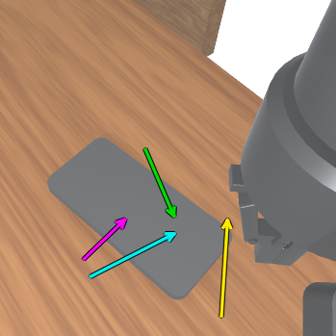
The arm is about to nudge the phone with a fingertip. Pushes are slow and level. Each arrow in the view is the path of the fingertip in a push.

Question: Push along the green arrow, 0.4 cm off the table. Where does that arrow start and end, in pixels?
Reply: From [145, 149] to [173, 215]

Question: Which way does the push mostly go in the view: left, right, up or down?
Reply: down

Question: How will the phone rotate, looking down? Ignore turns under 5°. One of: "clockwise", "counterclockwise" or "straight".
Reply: clockwise
